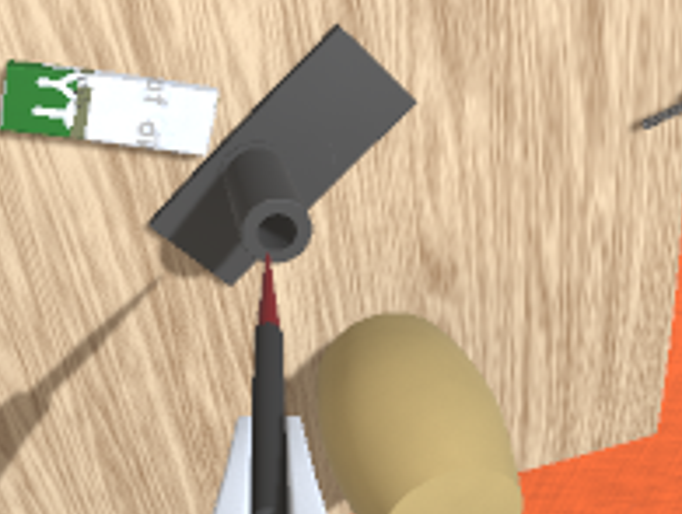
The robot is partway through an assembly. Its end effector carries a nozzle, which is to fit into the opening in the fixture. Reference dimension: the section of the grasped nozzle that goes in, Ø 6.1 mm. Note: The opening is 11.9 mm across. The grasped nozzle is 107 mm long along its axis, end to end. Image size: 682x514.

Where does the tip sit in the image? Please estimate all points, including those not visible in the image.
[267, 255]
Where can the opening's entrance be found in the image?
[277, 232]
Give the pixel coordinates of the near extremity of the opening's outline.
[270, 215]
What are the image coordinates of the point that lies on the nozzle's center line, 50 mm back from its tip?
[268, 350]
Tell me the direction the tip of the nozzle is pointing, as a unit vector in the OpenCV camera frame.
[0.00, -0.57, 0.82]
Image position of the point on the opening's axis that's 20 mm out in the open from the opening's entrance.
[289, 264]
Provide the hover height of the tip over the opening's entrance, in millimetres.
10.9 mm
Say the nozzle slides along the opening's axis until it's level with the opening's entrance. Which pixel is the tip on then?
[261, 238]
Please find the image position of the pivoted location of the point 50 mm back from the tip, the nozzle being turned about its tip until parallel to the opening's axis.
[300, 353]
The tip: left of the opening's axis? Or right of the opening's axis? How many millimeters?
Left, 4.8 mm
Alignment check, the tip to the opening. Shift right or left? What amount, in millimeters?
Right, 4.8 mm
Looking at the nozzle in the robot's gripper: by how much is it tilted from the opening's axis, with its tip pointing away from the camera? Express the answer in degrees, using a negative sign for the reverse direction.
4.0
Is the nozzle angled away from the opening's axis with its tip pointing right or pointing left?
Right
